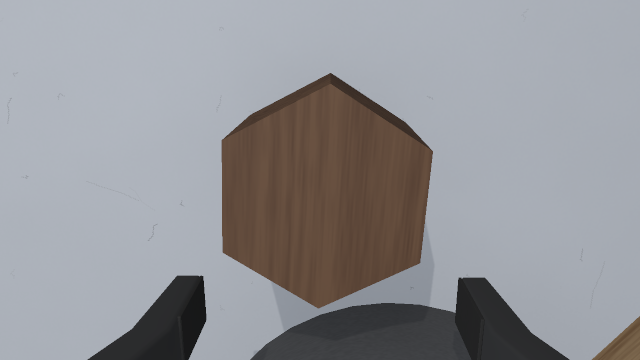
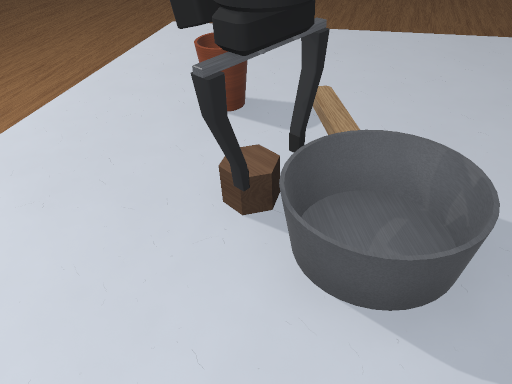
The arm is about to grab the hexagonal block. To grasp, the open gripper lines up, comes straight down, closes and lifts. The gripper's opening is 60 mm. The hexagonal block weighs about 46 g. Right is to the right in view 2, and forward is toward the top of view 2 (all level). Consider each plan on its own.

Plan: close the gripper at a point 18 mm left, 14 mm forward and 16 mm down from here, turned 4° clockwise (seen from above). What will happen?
It's held firmly, and lifts cleanly.

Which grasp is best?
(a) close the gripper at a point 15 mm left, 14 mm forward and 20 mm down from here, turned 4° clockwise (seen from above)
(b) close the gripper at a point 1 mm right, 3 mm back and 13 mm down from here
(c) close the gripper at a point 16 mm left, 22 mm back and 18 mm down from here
(a)

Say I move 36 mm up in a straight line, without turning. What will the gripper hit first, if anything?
Nothing

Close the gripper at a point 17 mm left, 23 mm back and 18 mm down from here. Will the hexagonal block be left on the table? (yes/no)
yes

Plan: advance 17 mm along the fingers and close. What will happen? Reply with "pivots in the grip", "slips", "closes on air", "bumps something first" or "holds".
slips

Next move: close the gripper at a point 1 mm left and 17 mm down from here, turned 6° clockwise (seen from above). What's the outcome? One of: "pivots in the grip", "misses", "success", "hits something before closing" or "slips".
slips

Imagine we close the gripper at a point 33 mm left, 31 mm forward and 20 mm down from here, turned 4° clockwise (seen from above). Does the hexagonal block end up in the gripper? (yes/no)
no

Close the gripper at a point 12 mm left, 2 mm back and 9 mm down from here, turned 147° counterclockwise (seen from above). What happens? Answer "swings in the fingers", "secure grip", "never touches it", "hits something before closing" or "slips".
hits something before closing

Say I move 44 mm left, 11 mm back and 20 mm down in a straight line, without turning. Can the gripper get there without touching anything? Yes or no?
No
